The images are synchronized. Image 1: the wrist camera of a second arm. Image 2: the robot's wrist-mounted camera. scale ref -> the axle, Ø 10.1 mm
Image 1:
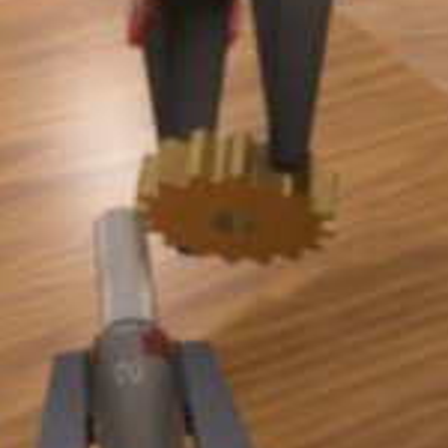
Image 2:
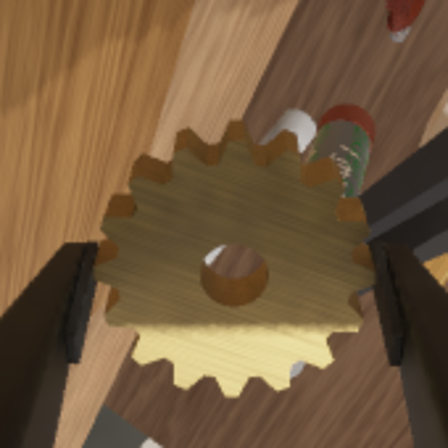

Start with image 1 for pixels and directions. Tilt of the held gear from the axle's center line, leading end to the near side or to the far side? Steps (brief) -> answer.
Leading end at (232, 224)
10 mm back along its center line: (236, 182)
If it were straight, that would be at (225, 186)
The difference has a component of 3.3 px to the near side
At about 2.69 px/mm, that's 3.3 / 2.69 = 1.2 mm
Its rear end leans asin(1.2 / 10) = 7° that way, so its leading end points to the far side
Answer: far side
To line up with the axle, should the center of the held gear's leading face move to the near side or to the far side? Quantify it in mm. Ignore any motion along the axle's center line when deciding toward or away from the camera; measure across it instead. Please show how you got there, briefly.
Image 1: leading end at (232, 224), axle at (119, 217)
Image 2: leading end at (234, 248), axle at (275, 363)
Let g be the gap along the axis, d the offset away from image 1's camera, and s the offset to the right in image 1
s ≈ 22.4 mm
In image 1 it looks -3.7 mm out along the axis: 0.82 g - 0.56 d + 0.05 s = -3.7
In image 2 it looks -11.6 mm across the axis (right is positive): -0.97 d + 0.24 s = -11.6
Solving: g = 6.1 mm, d = 17.5 mm
Answer: near side, 17.5 mm
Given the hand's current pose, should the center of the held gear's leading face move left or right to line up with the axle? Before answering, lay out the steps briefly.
Leading end at (232, 224), axle at (119, 217)
Gap along the axis ≈ 6.2 mm
Pushed straight on, it lands at (237, 248)
Its miss has a component of 112.6 px right
Scale that way ≈ 5.03 px/mm
Offset = 112.6 / 5.03 = 22.4 mm
Answer: left
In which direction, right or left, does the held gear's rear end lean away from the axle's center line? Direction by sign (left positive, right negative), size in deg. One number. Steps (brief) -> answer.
Leading end at (232, 224)
10 mm back along its center line: (236, 182)
If it were straight, that would be at (225, 186)
The difference has a component of 11.7 px right
At about 4.64 px/mm, that's 11.7 / 4.64 = 2.5 mm
Its rear end leans asin(2.5 / 10) = 14° that way, so its leading end points left
Answer: -14
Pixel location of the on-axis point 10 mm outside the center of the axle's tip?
(115, 176)
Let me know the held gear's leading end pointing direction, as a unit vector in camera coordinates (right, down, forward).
[-0.17, 0.85, -0.49]
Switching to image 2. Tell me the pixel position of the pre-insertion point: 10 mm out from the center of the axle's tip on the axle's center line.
(263, 400)
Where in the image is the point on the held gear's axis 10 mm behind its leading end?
(234, 275)
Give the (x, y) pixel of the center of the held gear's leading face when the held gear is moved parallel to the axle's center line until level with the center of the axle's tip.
(242, 228)
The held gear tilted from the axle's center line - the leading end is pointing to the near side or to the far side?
far side
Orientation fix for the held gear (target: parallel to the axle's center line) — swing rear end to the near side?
no
